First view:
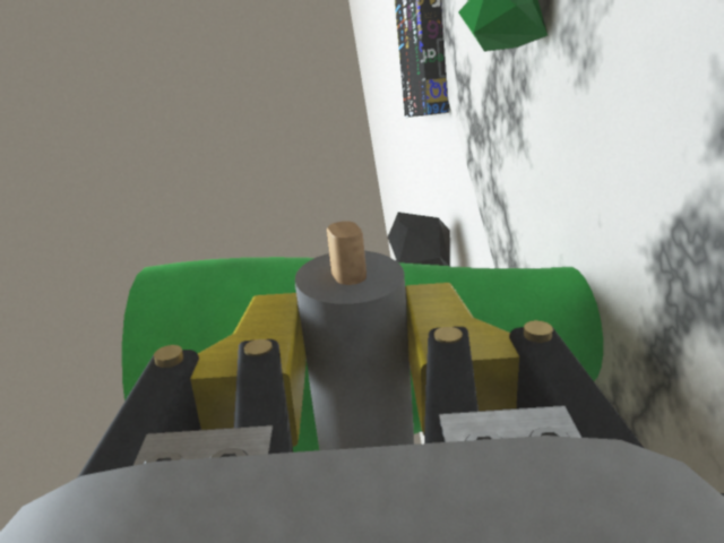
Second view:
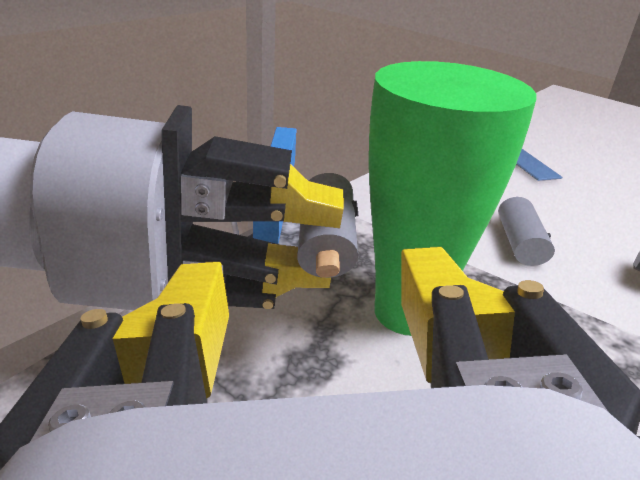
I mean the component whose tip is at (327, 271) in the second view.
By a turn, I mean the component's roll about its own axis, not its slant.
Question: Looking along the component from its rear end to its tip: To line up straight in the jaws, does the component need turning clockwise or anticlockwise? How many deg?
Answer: 16 degrees anticlockwise
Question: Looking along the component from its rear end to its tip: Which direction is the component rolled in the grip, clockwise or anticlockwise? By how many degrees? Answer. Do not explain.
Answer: 16 degrees clockwise
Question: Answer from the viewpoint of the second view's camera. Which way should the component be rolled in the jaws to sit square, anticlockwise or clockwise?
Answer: Clockwise
